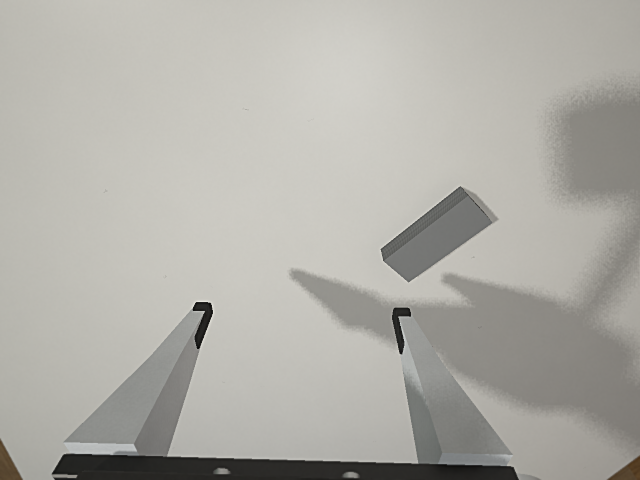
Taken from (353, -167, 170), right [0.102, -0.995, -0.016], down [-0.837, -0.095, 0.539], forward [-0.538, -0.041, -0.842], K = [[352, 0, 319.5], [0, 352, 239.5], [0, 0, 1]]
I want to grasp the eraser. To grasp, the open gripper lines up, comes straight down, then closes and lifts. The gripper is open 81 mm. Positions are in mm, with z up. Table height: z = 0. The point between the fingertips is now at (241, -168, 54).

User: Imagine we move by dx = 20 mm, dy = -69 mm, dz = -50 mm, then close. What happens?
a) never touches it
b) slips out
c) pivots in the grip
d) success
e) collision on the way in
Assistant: d

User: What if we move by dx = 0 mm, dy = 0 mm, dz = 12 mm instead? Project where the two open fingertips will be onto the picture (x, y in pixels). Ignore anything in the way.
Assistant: (205, 326) and (396, 332)

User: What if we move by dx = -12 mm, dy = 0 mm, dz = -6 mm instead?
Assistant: (217, 317) and (384, 322)

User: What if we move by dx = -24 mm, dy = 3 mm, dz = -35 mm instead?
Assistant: (226, 294) and (367, 298)
